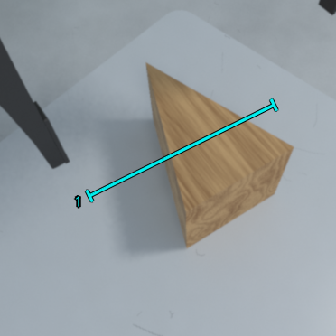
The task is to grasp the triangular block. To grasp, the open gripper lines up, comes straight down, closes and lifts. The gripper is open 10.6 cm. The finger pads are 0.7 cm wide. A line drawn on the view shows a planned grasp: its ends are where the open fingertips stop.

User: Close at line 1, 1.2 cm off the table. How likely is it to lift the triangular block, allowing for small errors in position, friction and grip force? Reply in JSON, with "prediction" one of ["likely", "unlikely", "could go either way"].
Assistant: {"prediction": "likely"}
